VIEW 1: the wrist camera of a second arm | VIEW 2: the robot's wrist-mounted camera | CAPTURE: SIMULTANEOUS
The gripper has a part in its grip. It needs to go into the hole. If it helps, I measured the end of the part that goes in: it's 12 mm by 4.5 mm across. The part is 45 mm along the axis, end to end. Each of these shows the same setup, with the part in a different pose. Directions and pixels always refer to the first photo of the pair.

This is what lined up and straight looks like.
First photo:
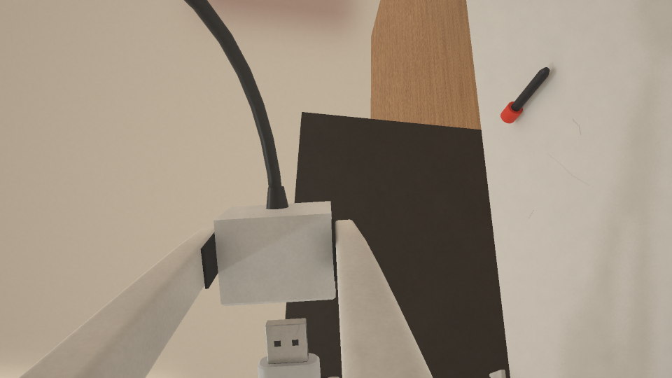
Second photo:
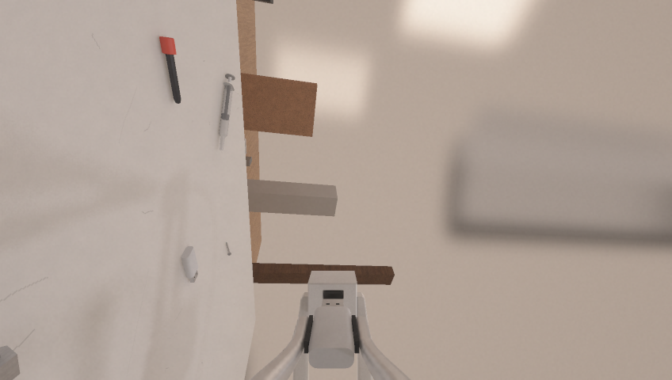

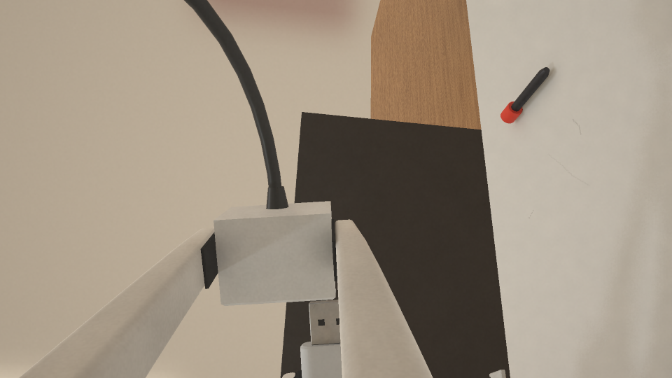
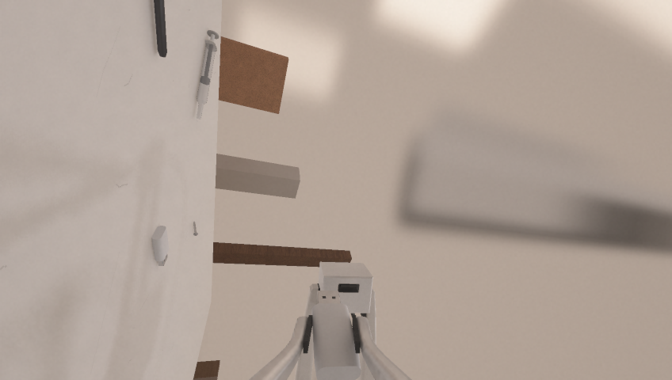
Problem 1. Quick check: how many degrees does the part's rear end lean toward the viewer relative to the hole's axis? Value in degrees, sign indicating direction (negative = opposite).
12
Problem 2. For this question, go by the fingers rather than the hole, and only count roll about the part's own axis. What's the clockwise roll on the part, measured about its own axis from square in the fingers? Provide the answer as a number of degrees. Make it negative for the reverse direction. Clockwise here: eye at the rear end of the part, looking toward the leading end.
7
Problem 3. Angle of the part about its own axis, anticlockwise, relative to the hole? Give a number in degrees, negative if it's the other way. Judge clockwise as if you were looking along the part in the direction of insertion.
0
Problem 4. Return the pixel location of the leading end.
(329, 301)

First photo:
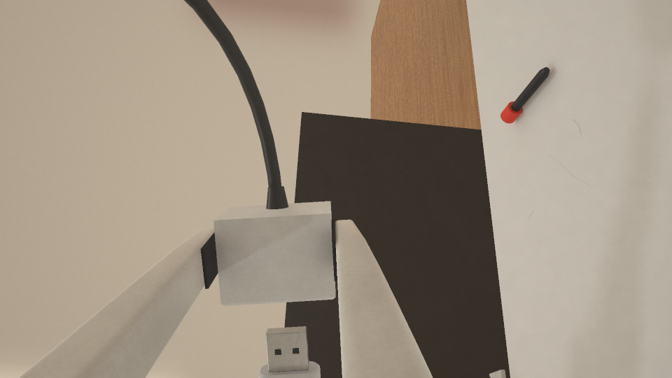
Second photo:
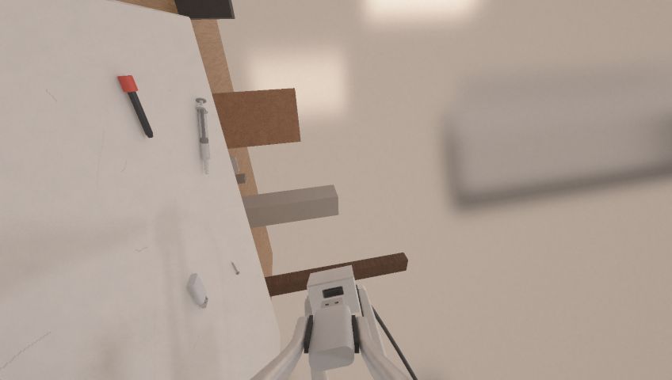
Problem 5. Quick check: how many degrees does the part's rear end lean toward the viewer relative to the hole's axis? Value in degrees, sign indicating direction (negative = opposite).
0
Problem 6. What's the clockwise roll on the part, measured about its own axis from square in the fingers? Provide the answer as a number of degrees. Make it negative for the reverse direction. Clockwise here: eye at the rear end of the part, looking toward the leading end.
-12
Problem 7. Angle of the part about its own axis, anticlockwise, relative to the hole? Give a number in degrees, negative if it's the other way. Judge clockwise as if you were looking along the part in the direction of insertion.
0
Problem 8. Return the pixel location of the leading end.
(286, 329)
